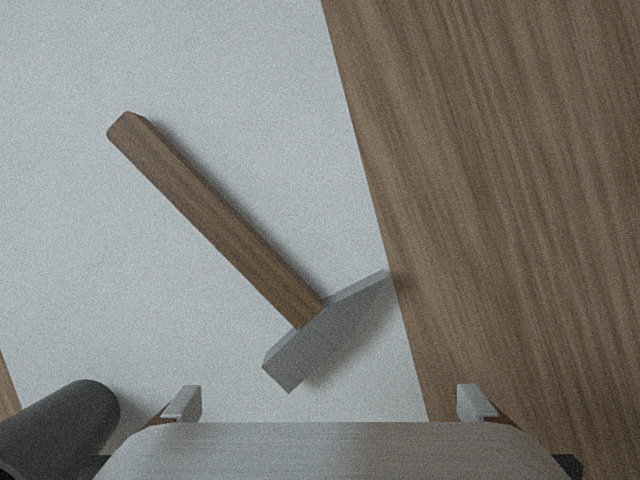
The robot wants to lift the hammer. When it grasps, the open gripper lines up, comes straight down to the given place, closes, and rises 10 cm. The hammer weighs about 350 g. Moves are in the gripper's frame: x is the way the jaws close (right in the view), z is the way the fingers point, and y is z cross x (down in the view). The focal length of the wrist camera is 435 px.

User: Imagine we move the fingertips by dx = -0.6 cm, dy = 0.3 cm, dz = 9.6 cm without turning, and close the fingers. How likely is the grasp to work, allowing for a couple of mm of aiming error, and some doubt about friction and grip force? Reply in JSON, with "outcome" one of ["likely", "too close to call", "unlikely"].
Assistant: {"outcome": "likely"}

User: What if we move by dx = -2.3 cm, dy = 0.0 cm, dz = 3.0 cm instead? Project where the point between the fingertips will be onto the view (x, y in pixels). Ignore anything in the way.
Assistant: (278, 367)

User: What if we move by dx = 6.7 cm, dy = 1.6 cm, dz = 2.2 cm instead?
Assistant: (485, 409)
